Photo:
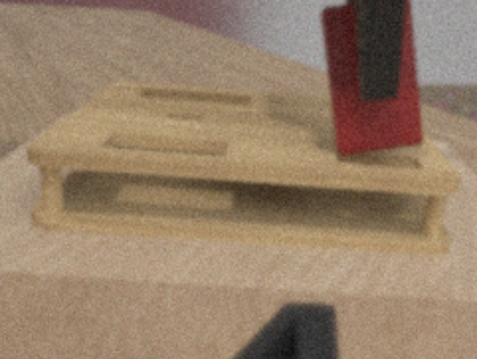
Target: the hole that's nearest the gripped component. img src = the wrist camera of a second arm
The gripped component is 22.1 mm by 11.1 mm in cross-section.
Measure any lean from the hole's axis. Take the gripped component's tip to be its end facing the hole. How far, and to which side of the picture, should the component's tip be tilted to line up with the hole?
13° to the left

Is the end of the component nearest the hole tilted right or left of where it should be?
right

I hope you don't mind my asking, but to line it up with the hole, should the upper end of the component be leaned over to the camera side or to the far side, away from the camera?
Camera side
